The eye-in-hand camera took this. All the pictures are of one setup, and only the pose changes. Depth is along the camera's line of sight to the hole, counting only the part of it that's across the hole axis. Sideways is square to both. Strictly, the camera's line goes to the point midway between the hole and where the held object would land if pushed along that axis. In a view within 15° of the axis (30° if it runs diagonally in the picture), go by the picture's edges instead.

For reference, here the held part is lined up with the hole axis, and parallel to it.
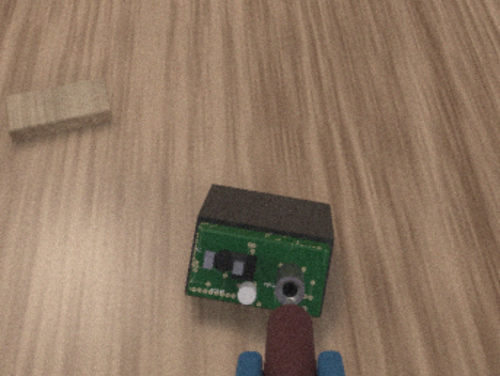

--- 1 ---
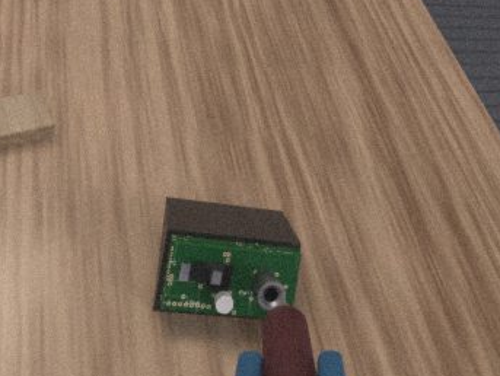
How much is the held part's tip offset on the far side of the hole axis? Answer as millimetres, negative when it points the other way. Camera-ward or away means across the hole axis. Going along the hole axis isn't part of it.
-2.3

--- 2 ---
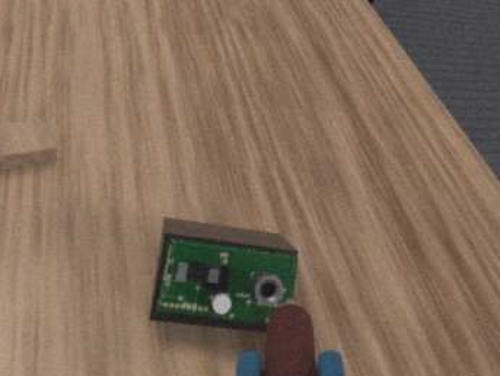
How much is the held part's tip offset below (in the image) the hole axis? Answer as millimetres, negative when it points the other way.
0.9
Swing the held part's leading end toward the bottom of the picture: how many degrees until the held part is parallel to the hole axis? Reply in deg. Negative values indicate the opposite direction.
13

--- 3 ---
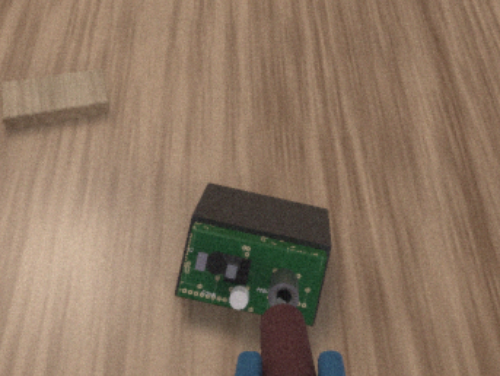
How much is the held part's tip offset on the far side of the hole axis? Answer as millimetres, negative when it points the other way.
-0.1
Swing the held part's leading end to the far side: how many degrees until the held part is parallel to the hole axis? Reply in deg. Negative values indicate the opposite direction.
0

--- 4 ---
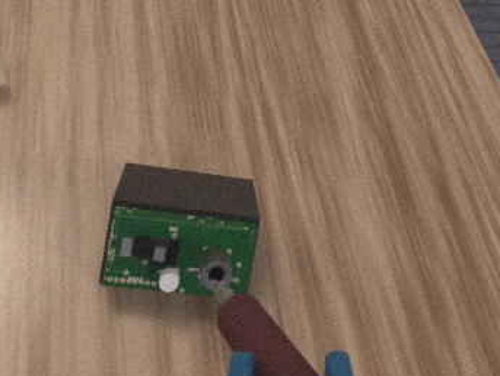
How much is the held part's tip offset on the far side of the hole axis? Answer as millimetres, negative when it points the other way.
0.2
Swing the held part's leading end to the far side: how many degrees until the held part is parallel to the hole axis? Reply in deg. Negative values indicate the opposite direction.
9
